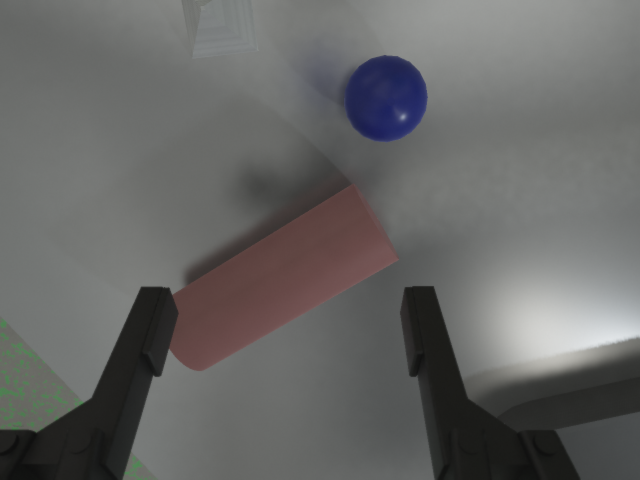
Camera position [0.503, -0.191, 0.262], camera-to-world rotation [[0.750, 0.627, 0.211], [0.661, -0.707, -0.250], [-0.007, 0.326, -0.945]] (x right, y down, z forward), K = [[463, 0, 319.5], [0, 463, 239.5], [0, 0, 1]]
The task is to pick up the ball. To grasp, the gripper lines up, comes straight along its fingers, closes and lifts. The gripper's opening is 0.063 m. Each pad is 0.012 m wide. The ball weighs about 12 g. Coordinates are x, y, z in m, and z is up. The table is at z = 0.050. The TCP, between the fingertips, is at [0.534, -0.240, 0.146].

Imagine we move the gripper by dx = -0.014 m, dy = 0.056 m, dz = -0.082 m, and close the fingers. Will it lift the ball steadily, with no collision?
Yes.

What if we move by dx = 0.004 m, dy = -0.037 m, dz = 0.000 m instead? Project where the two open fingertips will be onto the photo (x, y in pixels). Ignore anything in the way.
[112, 391] and [323, 391]

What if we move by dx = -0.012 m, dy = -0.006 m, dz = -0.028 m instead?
[161, 252] and [351, 251]
